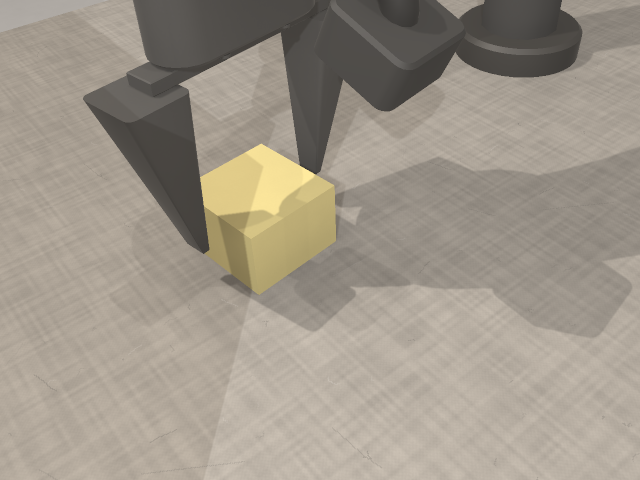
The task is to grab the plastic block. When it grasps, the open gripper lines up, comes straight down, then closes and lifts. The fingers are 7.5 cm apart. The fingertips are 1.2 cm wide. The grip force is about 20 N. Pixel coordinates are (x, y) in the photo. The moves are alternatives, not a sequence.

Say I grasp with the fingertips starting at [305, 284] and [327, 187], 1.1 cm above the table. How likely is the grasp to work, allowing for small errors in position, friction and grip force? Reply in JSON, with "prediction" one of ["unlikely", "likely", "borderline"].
{"prediction": "unlikely"}

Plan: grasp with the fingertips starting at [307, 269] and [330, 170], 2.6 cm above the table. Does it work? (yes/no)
no

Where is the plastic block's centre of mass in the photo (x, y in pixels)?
[260, 215]
